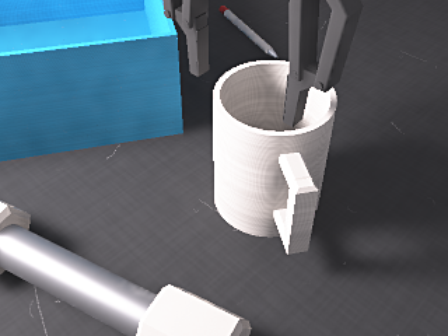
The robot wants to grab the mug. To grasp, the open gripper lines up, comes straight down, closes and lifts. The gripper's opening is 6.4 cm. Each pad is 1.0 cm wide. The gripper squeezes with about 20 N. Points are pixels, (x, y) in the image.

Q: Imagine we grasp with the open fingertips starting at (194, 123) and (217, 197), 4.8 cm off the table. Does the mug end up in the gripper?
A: No.
